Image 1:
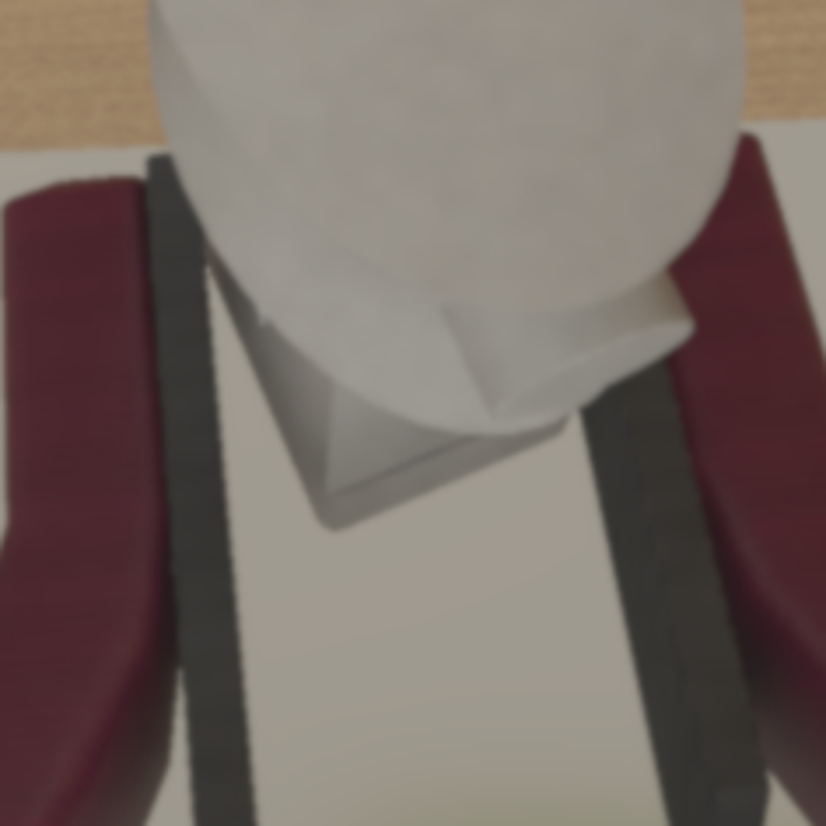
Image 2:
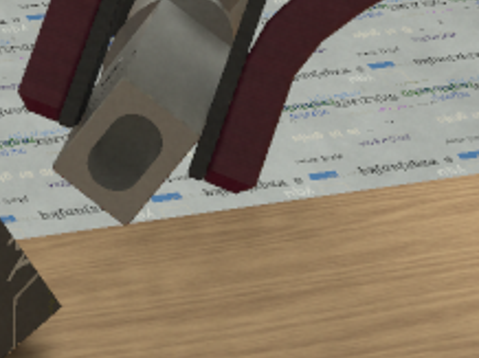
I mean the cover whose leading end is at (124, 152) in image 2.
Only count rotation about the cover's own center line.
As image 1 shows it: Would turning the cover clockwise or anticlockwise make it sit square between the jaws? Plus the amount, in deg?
18° clockwise

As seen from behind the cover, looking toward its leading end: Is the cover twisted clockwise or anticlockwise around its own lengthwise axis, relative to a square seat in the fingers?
anticlockwise
